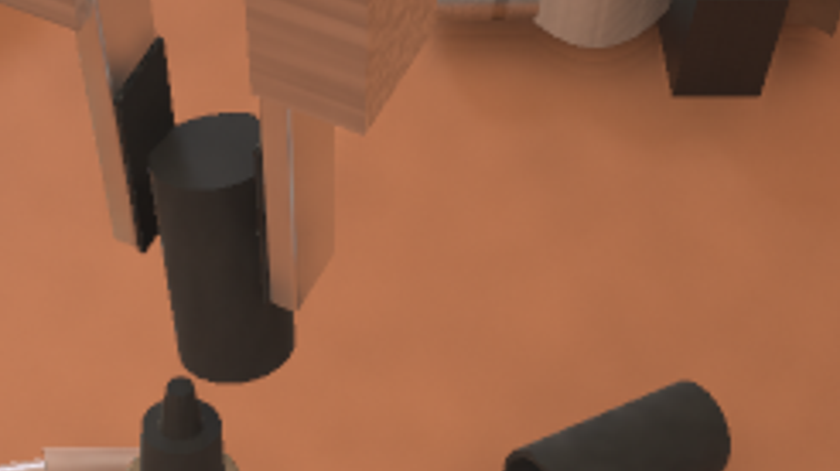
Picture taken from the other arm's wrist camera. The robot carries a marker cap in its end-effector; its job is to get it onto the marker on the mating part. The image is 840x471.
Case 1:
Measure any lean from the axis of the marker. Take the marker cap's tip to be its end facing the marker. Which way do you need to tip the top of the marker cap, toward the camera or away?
toward
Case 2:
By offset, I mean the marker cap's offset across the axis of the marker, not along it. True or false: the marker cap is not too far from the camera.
False
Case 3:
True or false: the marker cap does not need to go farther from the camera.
True
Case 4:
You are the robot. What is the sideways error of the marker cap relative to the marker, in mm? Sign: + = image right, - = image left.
+8.4 mm
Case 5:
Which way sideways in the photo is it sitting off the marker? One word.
right
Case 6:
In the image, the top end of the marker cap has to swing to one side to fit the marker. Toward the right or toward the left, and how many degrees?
Toward the right, 6.2°
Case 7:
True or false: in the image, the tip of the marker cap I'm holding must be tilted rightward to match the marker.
False
